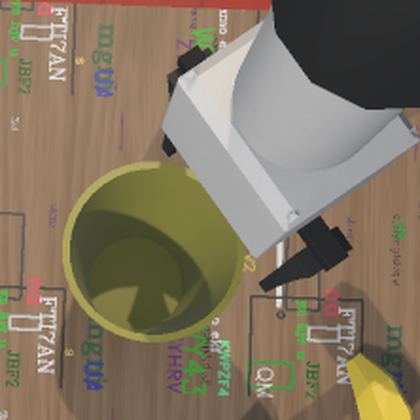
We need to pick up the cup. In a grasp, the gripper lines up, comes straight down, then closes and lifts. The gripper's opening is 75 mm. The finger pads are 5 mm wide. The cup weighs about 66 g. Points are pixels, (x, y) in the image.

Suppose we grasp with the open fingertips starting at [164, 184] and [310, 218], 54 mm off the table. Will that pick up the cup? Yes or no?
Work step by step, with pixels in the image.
Way in: a finger hits the cup at [161, 167].
Answer: No
